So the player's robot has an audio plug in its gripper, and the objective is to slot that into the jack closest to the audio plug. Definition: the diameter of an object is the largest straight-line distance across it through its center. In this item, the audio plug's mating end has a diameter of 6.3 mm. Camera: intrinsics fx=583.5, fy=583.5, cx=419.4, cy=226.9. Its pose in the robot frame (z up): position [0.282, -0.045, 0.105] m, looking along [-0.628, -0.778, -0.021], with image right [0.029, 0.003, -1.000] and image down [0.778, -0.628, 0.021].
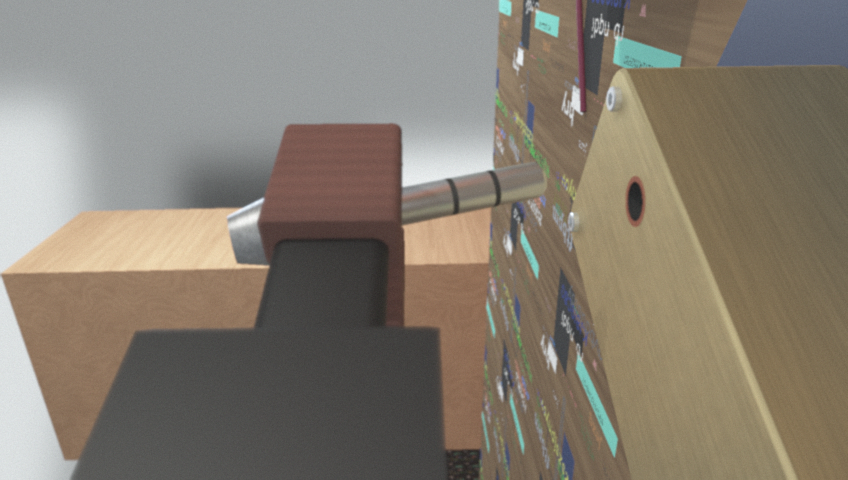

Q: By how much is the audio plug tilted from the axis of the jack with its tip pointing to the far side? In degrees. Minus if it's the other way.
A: 13

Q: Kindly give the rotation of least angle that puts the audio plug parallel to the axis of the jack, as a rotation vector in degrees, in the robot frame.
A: [3, -16, 0]

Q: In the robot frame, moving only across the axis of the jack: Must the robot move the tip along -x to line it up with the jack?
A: no

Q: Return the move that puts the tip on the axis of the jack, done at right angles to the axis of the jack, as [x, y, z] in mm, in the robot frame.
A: [5.7, -0.1, 0.0]

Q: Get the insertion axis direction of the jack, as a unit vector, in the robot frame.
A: [0.00, 0.00, -1.00]

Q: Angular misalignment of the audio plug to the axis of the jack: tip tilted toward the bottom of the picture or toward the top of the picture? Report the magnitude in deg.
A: 10° up

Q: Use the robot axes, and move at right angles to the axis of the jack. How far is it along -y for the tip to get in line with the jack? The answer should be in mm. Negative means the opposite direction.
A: 0.1

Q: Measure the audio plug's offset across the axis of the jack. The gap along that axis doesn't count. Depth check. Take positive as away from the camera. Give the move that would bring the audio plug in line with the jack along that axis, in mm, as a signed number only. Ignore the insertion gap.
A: -3.8

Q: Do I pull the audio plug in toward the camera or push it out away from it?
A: Pull it in toward the camera, 3.8 mm.

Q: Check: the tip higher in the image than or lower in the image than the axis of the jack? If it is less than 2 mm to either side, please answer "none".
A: higher

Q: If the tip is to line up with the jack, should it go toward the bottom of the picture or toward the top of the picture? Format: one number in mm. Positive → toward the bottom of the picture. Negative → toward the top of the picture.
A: 4.2

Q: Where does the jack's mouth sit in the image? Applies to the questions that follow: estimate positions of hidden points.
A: [635, 201]

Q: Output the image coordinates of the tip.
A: [540, 178]

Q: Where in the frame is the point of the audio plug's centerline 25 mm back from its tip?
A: [404, 205]

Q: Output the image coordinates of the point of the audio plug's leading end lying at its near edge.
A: [546, 177]

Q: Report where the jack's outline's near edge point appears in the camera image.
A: [643, 201]

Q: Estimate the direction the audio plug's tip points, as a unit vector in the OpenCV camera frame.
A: [0.95, -0.20, 0.23]

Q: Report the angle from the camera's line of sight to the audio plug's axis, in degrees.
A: 64

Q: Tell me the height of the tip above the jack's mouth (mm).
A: 15.2

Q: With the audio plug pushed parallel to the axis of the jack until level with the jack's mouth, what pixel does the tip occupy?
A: [626, 177]

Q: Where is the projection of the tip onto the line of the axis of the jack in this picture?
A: [546, 203]
